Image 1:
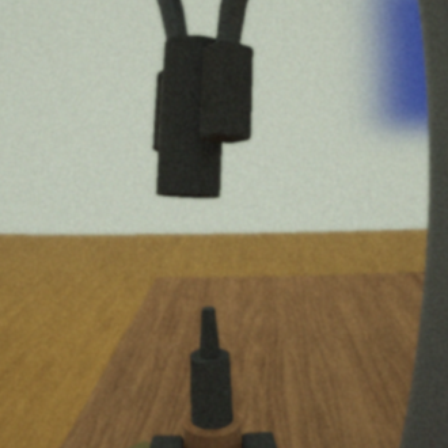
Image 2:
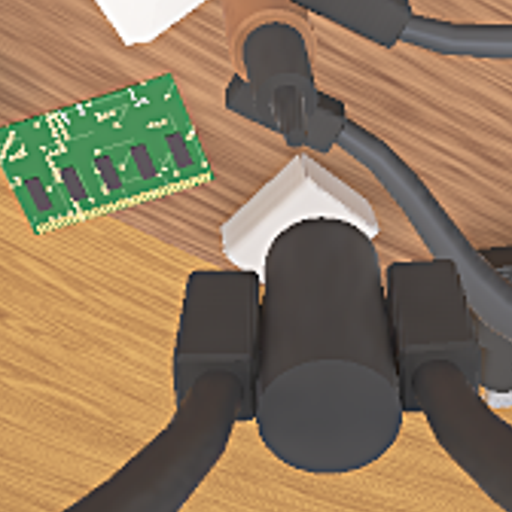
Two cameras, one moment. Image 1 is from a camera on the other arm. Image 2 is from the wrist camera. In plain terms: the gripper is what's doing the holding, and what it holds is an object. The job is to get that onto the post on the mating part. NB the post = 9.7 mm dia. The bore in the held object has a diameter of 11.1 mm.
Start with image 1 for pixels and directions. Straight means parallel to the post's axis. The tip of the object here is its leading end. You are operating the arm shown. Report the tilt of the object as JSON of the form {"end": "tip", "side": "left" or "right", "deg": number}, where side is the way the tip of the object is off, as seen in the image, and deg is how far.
{"end": "tip", "side": "left", "deg": 4.5}
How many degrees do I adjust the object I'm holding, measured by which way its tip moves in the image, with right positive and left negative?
4.5°
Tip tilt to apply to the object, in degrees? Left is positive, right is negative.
-4.5°
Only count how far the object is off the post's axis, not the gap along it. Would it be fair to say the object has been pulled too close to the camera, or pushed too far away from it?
pulled
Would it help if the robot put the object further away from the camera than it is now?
Yes
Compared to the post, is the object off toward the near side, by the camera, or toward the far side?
Toward the near side, 1.6 mm.
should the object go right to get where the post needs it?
yes
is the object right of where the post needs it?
no
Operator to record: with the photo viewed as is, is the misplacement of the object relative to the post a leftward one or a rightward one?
Leftward
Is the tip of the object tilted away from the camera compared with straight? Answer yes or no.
no
